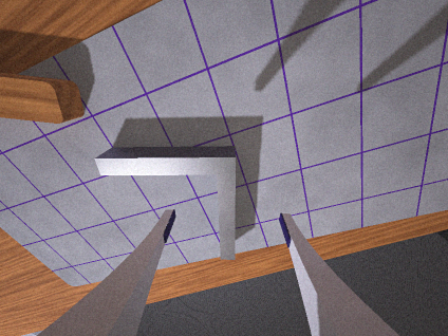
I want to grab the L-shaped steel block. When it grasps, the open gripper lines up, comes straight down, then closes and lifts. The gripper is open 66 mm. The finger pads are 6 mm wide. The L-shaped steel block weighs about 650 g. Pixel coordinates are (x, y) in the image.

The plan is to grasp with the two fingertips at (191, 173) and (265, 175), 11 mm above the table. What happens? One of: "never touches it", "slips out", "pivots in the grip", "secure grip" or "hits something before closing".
secure grip
